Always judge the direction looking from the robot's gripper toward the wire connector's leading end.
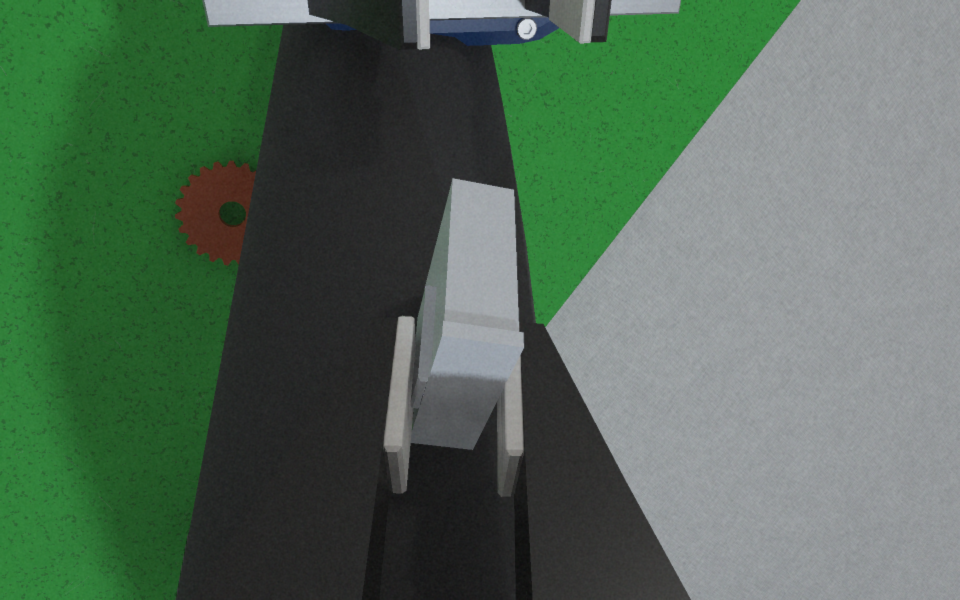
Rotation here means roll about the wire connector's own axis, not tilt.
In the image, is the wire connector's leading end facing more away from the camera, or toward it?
away

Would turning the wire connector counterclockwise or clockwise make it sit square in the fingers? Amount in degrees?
counterclockwise, 10 degrees
